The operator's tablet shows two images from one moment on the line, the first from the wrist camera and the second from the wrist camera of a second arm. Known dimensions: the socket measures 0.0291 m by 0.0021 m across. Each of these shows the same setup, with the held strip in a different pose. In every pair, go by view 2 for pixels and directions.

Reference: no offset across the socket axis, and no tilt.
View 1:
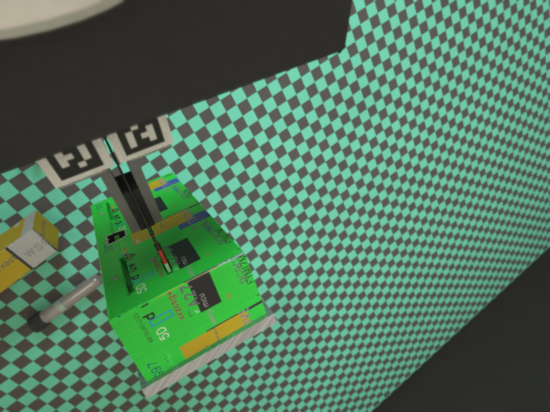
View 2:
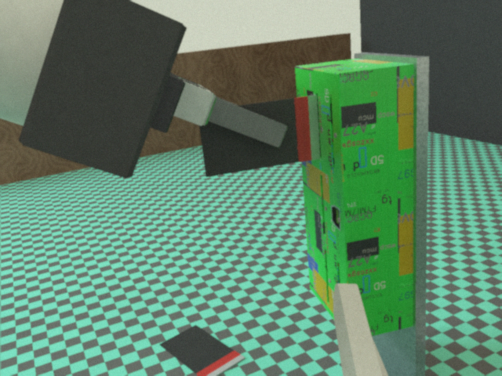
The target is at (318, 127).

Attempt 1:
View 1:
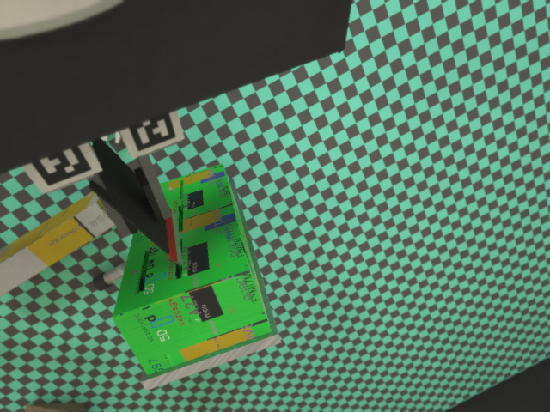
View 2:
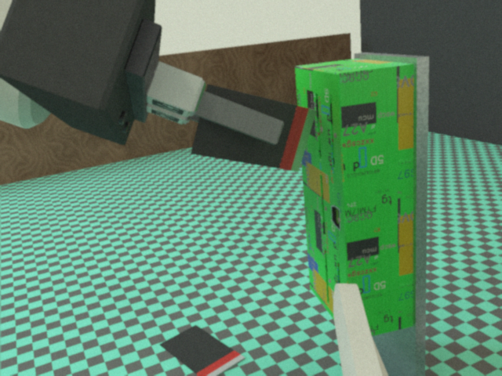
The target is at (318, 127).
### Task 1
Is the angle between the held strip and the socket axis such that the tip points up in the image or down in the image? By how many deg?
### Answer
down, 17°
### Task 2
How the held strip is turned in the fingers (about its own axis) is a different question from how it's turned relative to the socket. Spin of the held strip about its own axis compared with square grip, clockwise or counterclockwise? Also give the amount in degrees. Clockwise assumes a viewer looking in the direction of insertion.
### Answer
clockwise, 16°
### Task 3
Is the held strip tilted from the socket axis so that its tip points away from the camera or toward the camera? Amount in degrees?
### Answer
away, 17°
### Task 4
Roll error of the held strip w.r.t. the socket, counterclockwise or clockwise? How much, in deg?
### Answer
clockwise, 3°
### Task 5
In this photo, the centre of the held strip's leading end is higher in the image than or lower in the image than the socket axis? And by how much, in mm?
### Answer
lower, 5.2 mm
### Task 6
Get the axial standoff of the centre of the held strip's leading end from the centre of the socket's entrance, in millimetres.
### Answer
5.3 mm

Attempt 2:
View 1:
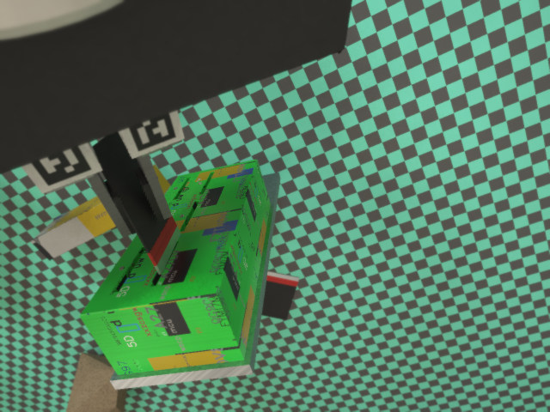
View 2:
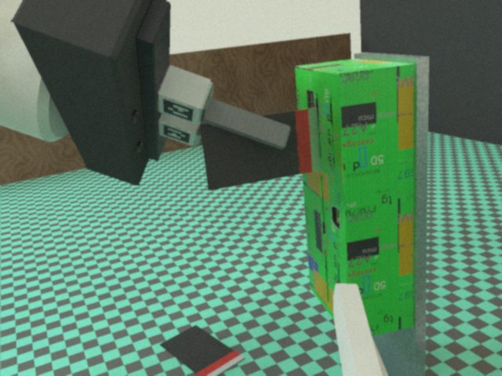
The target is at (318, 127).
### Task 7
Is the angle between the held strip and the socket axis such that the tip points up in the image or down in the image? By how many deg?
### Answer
0°
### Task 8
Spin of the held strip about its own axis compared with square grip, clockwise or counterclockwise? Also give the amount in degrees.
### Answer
clockwise, 30°
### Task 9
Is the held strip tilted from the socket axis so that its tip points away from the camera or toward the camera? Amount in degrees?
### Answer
away, 3°
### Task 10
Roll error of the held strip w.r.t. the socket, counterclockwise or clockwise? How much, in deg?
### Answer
counterclockwise, 2°
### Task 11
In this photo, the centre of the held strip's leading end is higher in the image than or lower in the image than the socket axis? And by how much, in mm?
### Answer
lower, 5.3 mm
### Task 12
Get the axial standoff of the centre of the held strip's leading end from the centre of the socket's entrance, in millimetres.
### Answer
0.2 mm

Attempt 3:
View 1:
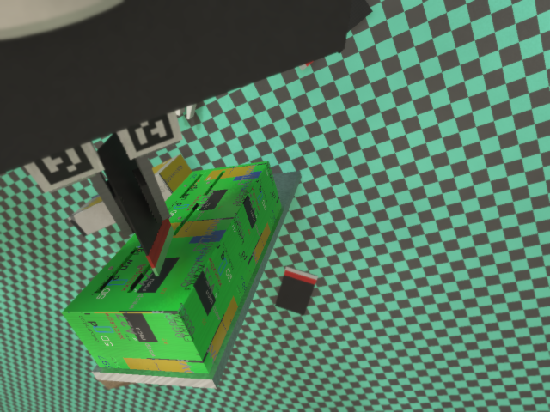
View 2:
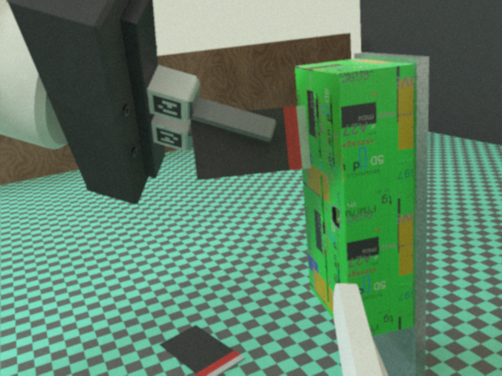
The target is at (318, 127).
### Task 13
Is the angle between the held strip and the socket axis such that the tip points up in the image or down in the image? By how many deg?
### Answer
down, 3°
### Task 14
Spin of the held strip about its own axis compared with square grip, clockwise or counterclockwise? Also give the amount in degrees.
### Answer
clockwise, 27°
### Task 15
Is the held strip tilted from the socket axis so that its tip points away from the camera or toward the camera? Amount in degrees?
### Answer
toward, 2°
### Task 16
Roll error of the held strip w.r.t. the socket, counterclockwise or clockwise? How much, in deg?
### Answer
counterclockwise, 15°
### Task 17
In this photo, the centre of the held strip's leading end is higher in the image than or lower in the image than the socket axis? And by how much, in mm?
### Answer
lower, 3.5 mm
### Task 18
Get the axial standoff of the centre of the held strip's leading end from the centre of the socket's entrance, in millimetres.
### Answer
2.8 mm

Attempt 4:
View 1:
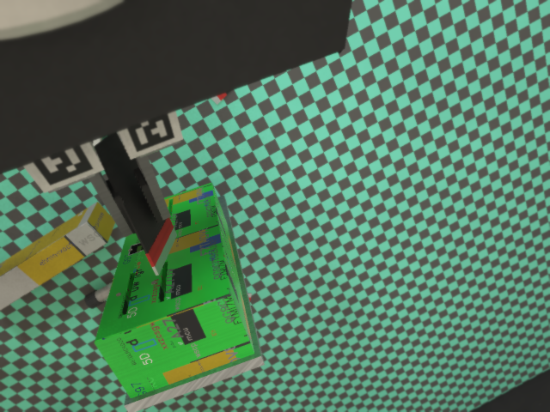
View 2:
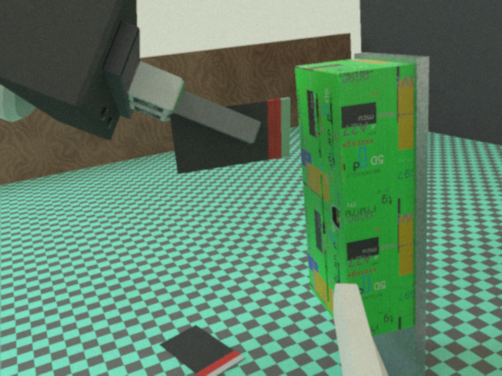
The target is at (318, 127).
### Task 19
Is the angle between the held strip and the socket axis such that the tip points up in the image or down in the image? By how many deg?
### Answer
0°
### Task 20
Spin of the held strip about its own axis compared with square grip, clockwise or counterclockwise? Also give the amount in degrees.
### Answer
clockwise, 28°
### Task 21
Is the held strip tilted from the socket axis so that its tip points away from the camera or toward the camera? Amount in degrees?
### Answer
0°
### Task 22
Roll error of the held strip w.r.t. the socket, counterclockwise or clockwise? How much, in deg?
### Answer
clockwise, 13°
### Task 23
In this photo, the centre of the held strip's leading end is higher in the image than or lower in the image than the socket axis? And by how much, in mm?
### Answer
higher, 1.6 mm
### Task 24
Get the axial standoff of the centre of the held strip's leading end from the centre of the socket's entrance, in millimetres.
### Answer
11.2 mm

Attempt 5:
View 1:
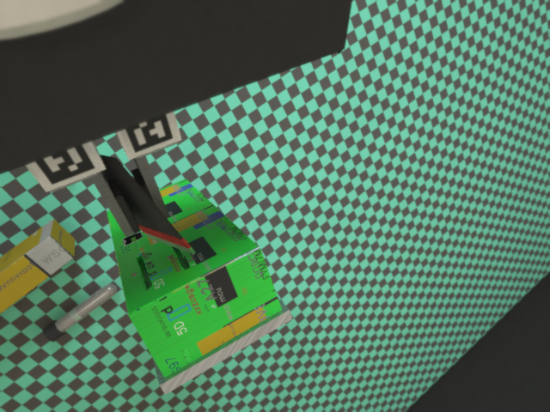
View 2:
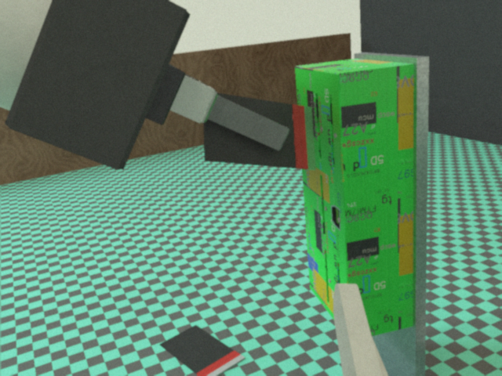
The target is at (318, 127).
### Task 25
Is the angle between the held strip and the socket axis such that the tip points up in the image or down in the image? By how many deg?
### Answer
down, 13°
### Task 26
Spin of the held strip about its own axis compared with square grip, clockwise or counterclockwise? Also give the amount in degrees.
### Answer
counterclockwise, 28°
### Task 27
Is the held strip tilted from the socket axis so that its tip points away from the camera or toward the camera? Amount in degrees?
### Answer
away, 16°
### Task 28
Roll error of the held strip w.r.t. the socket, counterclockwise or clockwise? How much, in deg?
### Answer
counterclockwise, 26°
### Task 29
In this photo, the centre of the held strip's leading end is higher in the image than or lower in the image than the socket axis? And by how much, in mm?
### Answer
lower, 4.3 mm
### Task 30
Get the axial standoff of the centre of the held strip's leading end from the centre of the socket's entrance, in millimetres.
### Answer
3.2 mm
